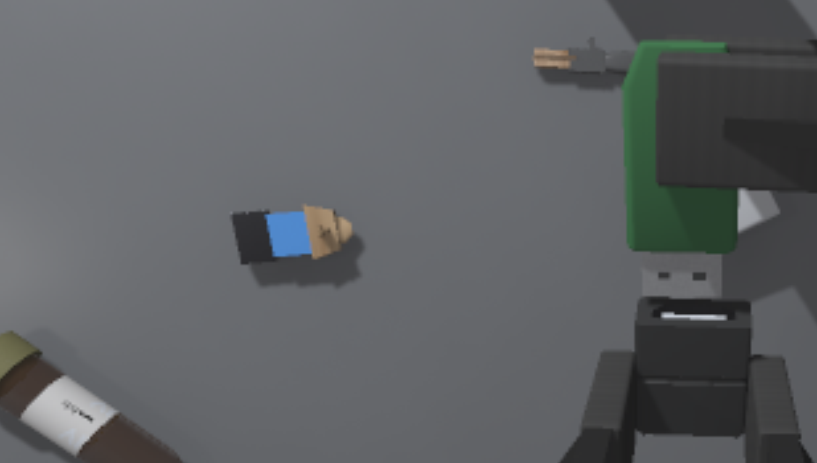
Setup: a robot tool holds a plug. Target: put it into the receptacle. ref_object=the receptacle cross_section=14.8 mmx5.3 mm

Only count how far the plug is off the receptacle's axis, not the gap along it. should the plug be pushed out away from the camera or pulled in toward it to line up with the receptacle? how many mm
pulled in toward the camera, 3.9 mm
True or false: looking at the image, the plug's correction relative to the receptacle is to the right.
True
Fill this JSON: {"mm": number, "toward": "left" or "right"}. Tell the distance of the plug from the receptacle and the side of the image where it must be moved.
{"mm": 2.2, "toward": "right"}
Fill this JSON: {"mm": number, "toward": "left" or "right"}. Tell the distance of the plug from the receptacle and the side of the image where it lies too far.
{"mm": 2.2, "toward": "left"}
